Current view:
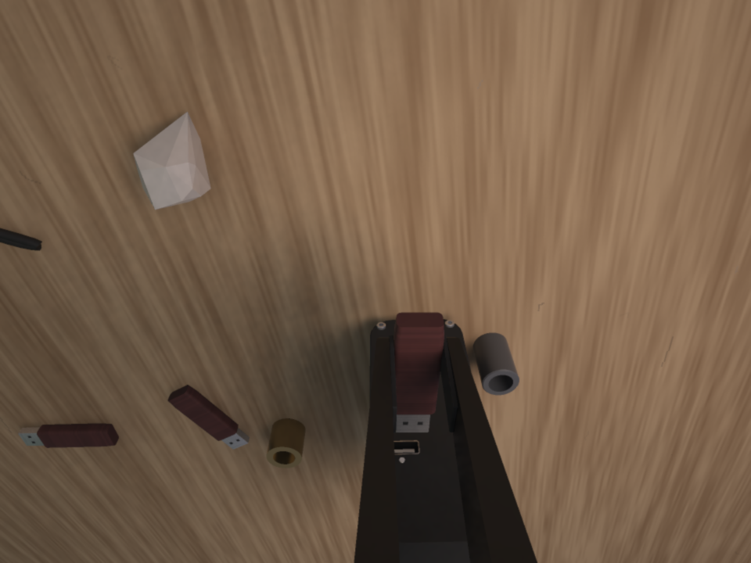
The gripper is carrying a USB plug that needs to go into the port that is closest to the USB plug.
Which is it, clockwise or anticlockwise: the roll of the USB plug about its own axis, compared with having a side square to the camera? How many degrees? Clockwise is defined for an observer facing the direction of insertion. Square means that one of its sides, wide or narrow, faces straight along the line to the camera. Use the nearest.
Anticlockwise, 7°

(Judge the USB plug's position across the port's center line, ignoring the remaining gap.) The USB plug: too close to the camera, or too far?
Too far

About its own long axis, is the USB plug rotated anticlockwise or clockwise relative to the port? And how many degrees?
0°

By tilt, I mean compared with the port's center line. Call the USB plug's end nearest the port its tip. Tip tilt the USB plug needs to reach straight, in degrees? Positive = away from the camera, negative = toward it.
-2°

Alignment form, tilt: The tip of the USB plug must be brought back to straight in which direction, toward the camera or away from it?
The tip must be brought back 2° toward the camera.

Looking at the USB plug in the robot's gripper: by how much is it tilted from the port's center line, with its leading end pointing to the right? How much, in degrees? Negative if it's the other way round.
-2

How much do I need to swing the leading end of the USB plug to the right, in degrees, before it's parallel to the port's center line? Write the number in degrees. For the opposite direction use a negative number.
2

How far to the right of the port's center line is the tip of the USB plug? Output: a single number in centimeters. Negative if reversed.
0.38

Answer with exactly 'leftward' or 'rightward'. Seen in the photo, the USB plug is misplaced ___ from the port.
rightward
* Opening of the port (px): [401, 447]
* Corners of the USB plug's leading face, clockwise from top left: [395, 422], [427, 422], [428, 432], [395, 432]
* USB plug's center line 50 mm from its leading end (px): [419, 328]
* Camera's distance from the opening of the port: 19.4 cm
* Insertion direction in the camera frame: [0.04, 0.81, 0.59]
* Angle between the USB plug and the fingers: 90°

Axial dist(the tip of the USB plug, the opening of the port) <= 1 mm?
No
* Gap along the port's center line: 0.80 cm
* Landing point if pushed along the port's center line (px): [411, 441]
